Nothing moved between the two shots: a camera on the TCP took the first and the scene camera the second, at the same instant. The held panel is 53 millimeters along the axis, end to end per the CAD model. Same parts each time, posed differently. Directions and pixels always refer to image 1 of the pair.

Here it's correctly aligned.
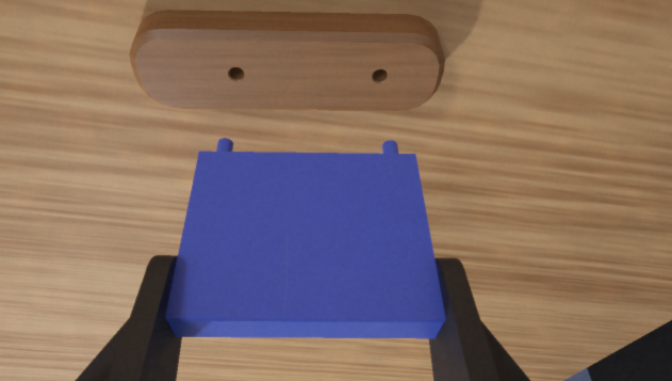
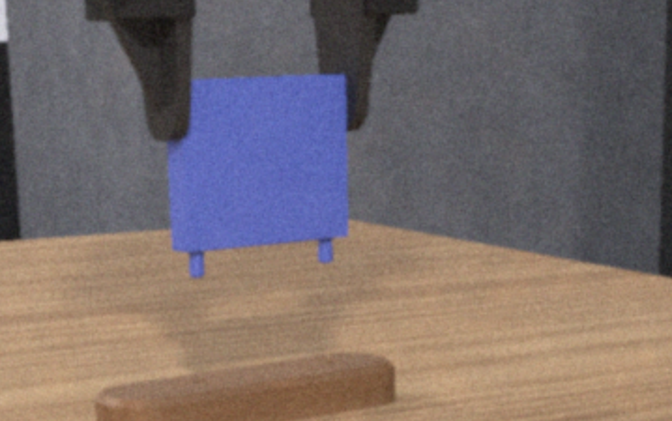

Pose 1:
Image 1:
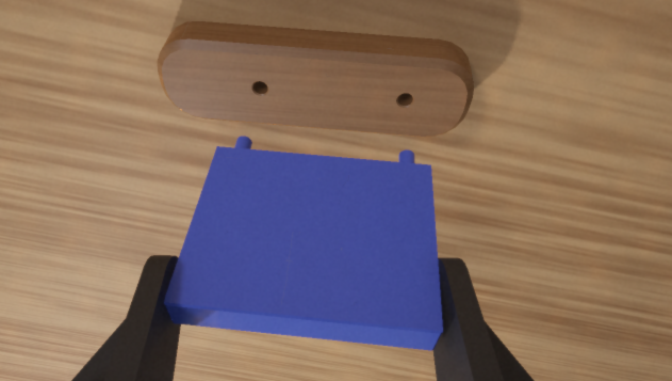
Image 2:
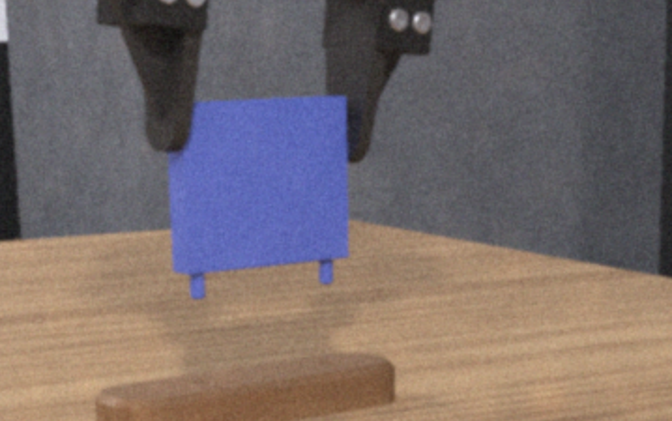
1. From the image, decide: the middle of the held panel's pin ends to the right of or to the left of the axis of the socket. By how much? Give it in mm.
0.0 mm
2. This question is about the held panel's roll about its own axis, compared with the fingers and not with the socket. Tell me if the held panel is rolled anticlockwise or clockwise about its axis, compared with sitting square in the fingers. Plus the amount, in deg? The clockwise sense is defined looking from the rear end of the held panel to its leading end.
0°
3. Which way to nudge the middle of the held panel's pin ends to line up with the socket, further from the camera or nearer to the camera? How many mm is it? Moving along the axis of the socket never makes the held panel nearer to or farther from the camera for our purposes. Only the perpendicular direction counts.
0.0 mm
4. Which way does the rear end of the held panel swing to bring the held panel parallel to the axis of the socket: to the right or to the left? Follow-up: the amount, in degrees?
0°
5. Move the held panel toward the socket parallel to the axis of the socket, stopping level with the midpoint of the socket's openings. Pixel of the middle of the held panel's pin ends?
[332, 94]

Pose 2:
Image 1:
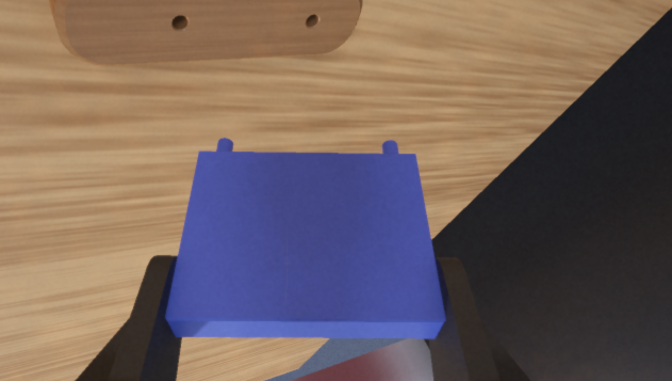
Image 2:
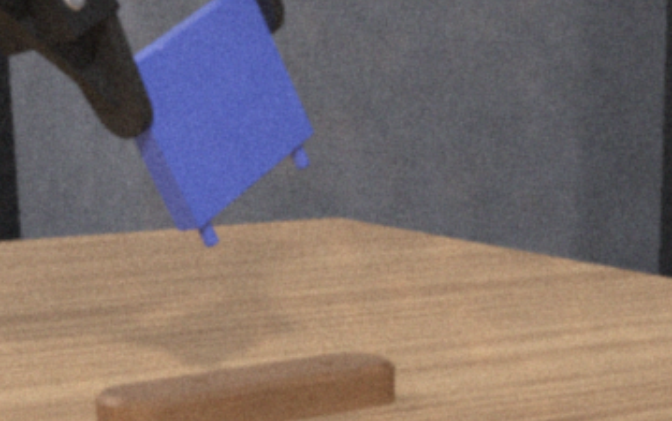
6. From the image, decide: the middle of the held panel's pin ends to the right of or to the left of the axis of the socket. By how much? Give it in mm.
Left, 2.9 mm
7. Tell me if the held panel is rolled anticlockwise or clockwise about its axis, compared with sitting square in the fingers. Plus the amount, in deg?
0°
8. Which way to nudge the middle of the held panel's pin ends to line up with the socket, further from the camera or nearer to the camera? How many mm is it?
Nearer, 0.7 mm
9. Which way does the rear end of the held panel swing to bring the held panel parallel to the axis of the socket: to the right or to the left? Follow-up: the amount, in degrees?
Right, 20°
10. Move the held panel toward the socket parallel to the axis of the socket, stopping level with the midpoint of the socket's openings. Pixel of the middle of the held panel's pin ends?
[243, 29]
